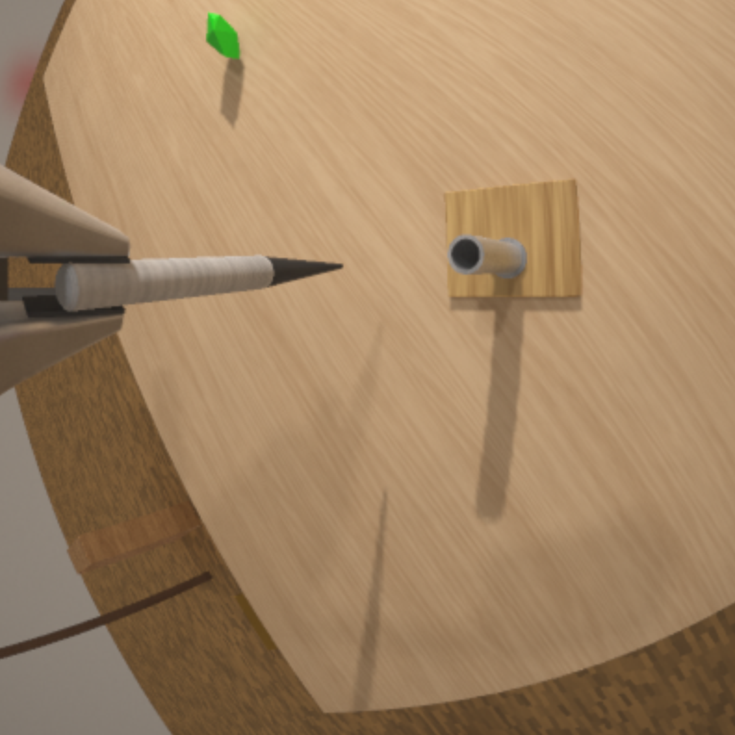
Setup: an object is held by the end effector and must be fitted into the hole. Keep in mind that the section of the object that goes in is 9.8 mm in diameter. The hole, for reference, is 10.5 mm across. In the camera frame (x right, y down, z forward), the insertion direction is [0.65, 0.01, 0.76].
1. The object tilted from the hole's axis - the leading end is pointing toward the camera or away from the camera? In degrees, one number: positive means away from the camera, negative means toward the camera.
7.2
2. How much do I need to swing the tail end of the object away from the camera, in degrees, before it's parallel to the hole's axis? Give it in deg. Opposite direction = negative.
7.2
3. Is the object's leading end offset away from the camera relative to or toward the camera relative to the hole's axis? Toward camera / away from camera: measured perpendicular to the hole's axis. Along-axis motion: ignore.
Away
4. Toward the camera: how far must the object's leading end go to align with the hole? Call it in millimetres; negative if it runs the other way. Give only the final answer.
51.1
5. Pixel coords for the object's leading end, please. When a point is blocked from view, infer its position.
(341,266)
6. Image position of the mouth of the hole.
(465,254)
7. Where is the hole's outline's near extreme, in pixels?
(480,254)
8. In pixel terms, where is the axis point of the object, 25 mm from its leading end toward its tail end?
(305,268)
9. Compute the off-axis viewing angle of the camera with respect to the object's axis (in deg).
29.6
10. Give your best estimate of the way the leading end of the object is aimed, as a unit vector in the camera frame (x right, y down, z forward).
[0.55, -0.04, 0.84]
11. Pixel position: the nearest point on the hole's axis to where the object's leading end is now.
(465,254)
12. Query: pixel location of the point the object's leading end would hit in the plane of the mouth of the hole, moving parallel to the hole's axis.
(341,266)
